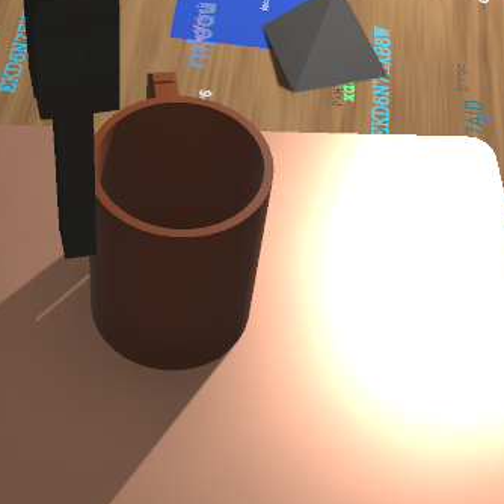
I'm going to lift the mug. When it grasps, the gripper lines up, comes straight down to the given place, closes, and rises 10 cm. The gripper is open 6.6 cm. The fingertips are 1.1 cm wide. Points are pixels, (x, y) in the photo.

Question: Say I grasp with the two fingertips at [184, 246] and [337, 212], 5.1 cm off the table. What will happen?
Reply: It's held firmly, and lifts cleanly.
